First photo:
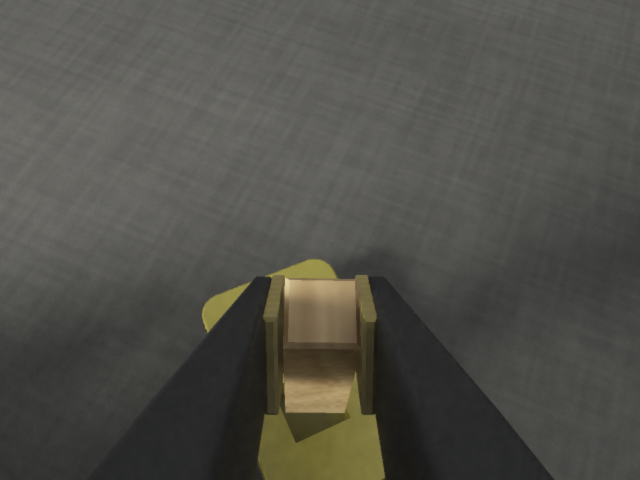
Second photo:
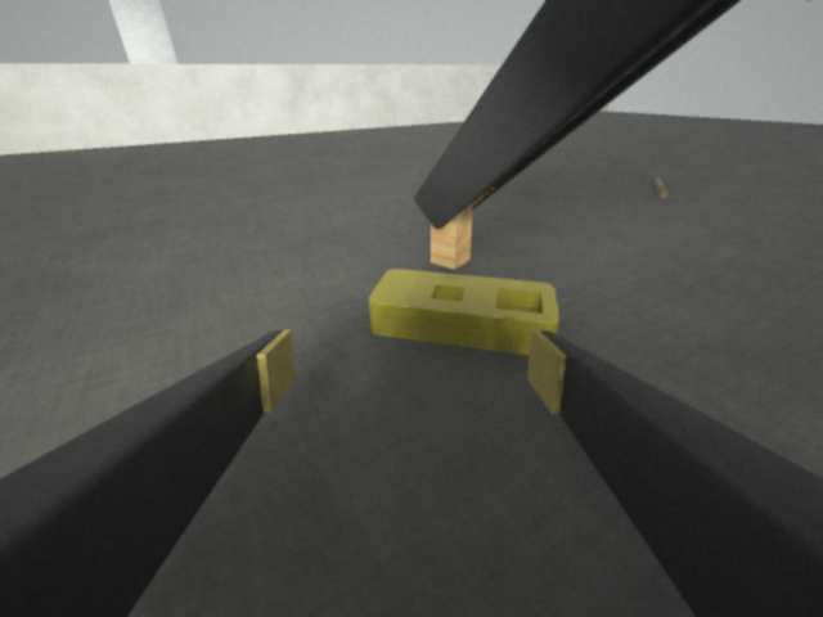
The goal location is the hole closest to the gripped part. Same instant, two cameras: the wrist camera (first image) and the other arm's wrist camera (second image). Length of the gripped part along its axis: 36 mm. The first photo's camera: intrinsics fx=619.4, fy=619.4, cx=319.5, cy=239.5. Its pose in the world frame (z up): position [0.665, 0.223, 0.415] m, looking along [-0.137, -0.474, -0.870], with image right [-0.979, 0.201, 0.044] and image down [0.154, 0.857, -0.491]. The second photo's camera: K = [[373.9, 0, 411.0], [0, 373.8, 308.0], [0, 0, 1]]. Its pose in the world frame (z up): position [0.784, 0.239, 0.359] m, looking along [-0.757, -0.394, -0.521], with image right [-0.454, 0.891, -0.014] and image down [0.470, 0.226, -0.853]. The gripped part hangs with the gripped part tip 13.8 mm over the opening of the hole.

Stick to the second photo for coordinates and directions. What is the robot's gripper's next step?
Twist the gripped part 24.8° counterclockwise, as seen from its upper end. Then slide it straight in.
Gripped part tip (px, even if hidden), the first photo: (315, 384)
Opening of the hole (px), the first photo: (311, 402)
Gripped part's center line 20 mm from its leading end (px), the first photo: (318, 348)
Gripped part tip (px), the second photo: (450, 262)
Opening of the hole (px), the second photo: (448, 292)
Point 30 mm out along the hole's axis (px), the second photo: (451, 223)
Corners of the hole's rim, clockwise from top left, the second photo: (436, 284), (465, 287), (461, 301), (430, 298)
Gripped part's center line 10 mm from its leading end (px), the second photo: (451, 239)
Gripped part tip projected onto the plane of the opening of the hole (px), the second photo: (449, 292)
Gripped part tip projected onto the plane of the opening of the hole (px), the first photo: (312, 403)
